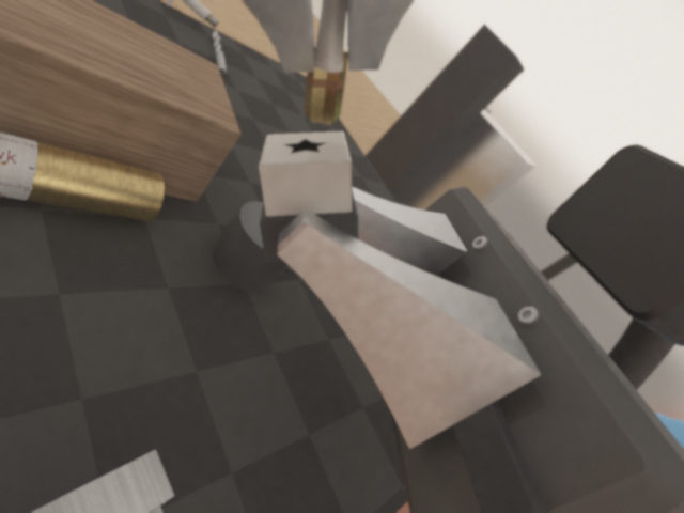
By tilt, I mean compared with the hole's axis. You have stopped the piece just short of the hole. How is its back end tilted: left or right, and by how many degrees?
Right, 9°
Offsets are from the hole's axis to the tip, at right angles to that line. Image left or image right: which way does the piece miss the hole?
Image right
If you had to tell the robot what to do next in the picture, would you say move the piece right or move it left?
I'd say move it left.
